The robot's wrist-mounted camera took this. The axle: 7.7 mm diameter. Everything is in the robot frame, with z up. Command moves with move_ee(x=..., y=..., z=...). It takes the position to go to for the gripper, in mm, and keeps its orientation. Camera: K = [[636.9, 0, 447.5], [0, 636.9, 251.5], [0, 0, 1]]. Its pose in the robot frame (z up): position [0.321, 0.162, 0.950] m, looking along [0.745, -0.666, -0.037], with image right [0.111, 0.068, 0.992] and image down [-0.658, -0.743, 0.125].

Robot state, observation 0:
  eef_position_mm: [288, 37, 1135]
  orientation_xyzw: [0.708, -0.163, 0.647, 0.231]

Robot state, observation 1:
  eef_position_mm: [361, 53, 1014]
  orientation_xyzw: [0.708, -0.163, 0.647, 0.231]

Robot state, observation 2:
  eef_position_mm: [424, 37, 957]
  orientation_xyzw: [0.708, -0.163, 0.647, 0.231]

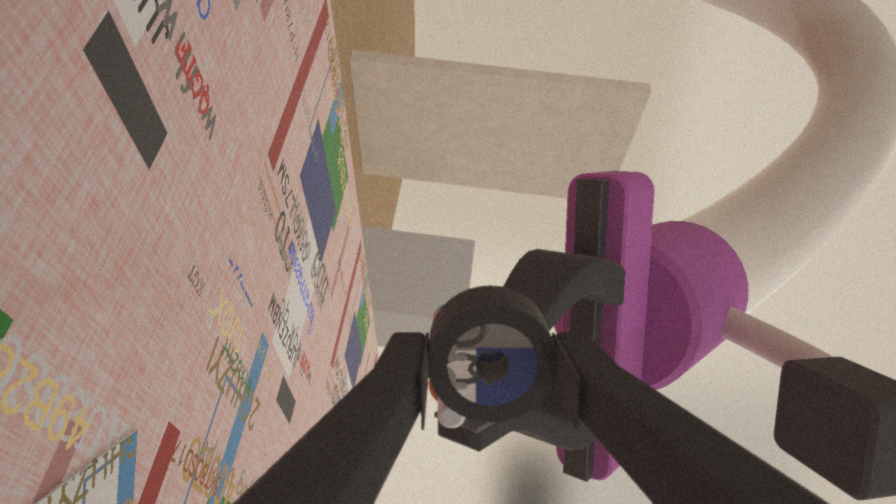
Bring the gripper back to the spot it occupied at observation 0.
move_ee(x=288, y=37, z=1135)

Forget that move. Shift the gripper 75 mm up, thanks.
move_ee(x=424, y=37, z=1032)
